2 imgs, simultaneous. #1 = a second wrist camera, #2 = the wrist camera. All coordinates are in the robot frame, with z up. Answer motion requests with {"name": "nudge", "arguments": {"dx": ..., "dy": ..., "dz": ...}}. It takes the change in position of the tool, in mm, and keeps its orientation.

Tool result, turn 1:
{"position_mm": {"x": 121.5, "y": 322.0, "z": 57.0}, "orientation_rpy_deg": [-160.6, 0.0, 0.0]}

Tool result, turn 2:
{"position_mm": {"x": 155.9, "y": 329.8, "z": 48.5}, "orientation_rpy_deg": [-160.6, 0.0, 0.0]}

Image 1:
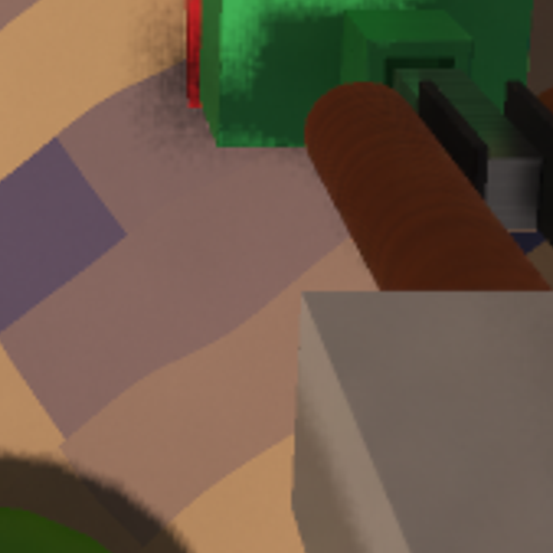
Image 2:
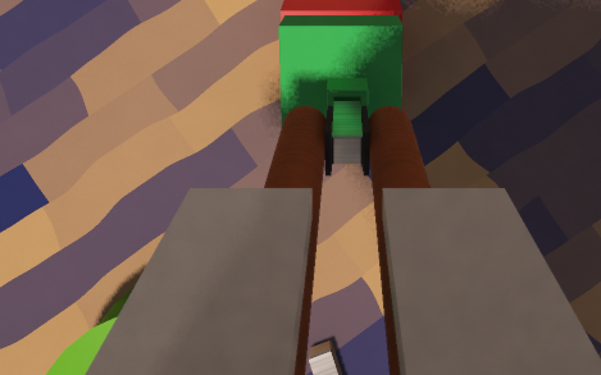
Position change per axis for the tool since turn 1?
{"x": 34.4, "y": 7.8, "z": -8.5}
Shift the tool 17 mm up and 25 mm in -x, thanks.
{"name": "nudge", "arguments": {"dx": -25.0, "dy": 0.0, "dz": 17.0}}
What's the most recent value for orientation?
[-160.6, 0.0, 0.0]
